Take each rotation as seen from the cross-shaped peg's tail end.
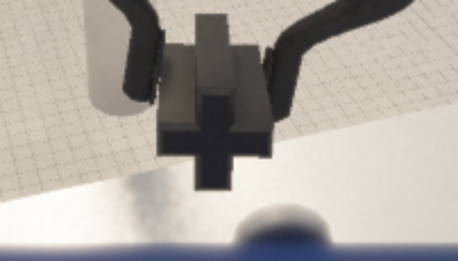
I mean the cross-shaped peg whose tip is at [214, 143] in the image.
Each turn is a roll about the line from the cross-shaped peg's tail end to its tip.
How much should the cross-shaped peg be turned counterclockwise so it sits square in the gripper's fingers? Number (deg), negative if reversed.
9
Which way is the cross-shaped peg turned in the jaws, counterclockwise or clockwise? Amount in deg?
Clockwise, 9 degrees
